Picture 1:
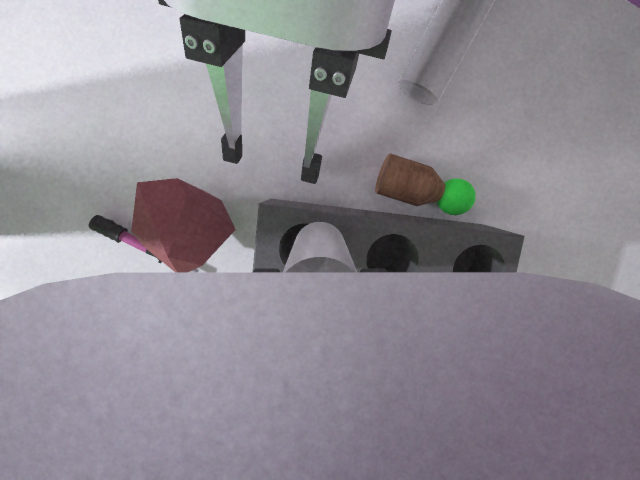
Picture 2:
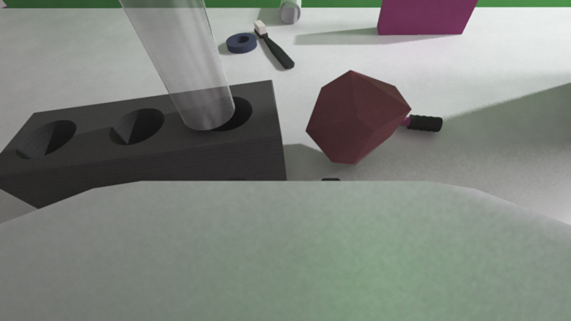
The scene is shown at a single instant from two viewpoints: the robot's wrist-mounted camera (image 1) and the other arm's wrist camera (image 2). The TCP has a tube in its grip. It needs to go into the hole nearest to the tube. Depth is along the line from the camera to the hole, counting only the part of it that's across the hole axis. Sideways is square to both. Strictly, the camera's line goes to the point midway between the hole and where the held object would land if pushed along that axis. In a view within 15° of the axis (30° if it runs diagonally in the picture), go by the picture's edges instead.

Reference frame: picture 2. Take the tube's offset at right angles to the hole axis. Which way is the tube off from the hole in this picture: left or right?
left

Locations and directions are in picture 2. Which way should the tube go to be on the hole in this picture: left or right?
right

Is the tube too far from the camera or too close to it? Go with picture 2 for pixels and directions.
Too close to the camera, by 1.4 mm.
